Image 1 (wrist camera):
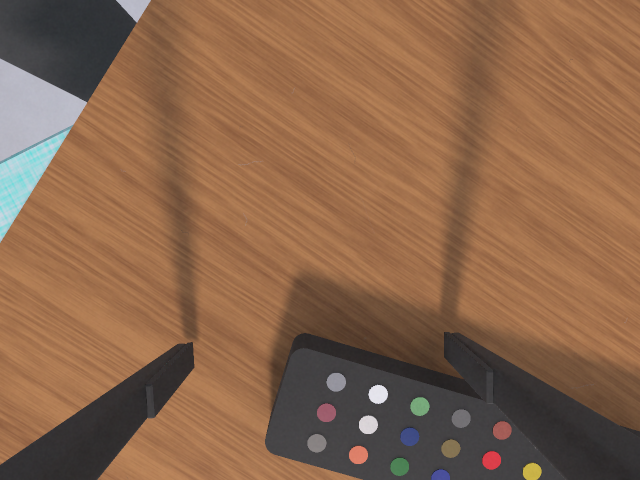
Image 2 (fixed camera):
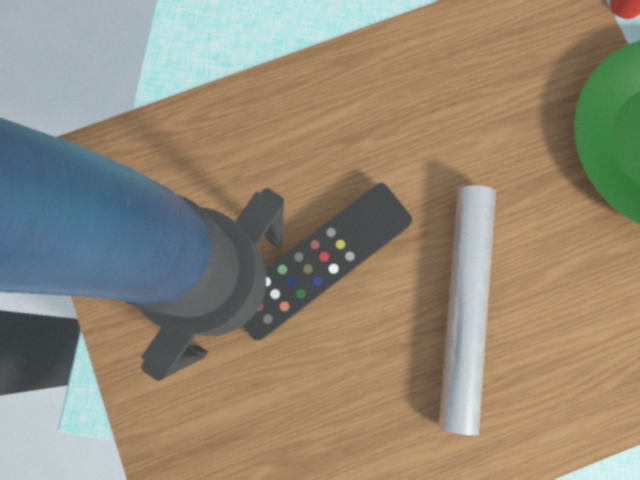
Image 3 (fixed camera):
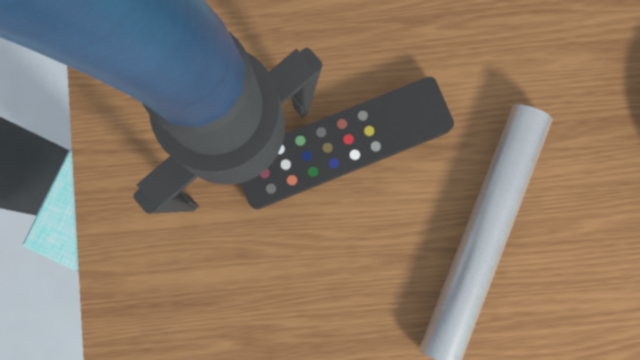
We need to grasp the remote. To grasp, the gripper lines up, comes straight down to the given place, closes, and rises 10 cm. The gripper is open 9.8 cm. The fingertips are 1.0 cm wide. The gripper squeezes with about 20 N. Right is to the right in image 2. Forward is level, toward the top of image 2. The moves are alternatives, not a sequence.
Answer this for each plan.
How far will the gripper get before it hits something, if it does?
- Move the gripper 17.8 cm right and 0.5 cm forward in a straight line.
About 1.5 cm
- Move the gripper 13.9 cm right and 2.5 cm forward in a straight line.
About 1.8 cm
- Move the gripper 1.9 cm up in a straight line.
All the way
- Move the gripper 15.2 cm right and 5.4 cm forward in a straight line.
About 2.7 cm
